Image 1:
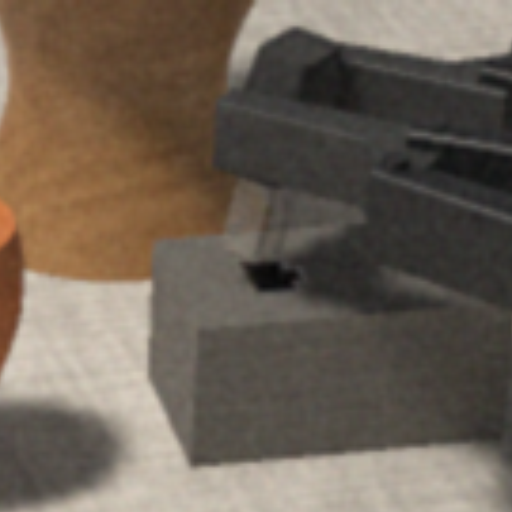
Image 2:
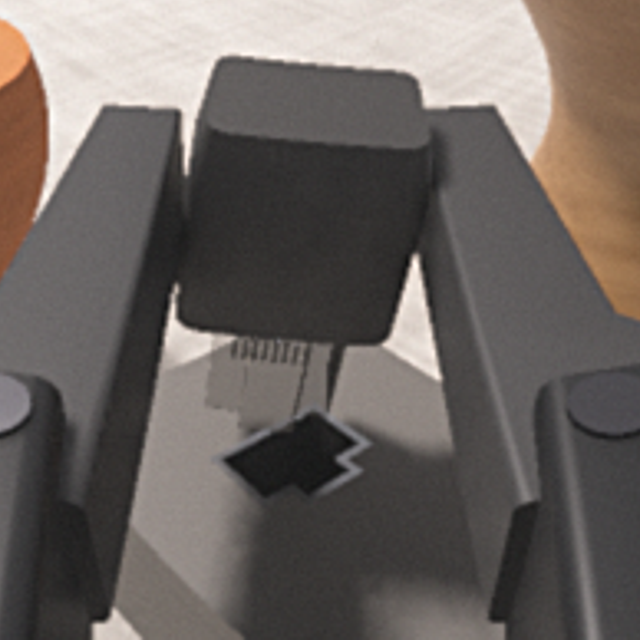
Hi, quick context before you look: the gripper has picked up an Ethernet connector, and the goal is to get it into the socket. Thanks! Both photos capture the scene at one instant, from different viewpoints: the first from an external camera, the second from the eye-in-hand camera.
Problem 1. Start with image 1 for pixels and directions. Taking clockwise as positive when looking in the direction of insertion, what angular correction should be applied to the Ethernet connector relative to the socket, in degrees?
-40°
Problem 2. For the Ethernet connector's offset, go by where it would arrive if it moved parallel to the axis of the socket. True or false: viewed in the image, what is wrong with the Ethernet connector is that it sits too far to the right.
False
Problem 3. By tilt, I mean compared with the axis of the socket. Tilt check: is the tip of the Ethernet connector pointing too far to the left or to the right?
left
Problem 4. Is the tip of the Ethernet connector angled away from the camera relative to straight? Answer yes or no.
no
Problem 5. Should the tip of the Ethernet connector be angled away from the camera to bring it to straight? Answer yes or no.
yes
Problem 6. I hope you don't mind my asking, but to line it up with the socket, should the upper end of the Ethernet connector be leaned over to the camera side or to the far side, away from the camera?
Camera side
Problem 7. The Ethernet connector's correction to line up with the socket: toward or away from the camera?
Away
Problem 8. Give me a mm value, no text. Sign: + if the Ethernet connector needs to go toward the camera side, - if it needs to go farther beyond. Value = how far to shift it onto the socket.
-0.7
